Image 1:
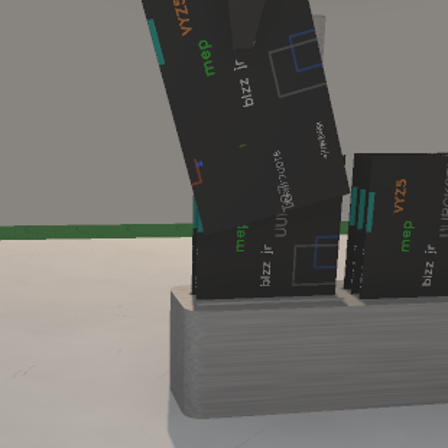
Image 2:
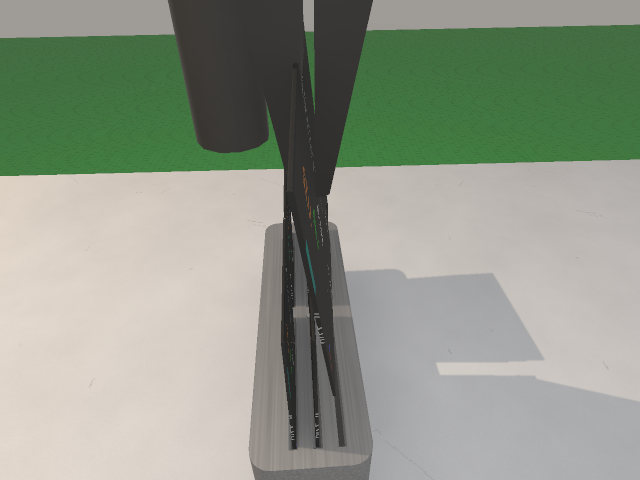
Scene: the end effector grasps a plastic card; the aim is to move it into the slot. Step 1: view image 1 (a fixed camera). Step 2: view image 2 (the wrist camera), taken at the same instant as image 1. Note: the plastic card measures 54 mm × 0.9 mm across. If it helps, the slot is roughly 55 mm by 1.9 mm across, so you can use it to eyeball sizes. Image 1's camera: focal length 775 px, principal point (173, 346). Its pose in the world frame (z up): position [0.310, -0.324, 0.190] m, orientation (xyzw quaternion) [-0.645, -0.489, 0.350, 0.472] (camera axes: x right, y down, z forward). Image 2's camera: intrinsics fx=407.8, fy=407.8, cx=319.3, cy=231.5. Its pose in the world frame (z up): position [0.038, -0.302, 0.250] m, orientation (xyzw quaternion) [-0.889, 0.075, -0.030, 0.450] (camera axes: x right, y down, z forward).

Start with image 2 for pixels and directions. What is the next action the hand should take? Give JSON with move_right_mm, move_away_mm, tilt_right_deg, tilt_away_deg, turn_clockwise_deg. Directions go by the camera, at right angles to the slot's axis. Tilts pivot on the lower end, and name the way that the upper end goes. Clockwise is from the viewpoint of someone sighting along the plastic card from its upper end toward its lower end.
{"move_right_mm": 1.1, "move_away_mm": -0.6, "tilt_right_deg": 4, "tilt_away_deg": 16, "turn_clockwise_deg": -4}
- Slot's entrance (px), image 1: (272, 301)
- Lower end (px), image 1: (278, 214)
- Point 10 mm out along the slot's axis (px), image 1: (273, 274)
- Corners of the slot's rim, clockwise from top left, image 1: (199, 303), (341, 298), (343, 299), (200, 305)
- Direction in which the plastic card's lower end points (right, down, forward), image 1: [0.27, 0.93, 0.26]
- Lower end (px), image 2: (331, 310)
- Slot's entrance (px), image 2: (334, 370)
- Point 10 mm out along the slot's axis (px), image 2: (334, 353)
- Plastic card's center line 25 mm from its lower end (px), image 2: (325, 270)
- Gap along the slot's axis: 0.0315 m
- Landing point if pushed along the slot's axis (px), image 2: (331, 368)
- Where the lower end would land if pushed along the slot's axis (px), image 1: (273, 300)
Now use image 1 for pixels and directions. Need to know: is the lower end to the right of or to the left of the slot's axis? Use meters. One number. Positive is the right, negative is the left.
0.0003
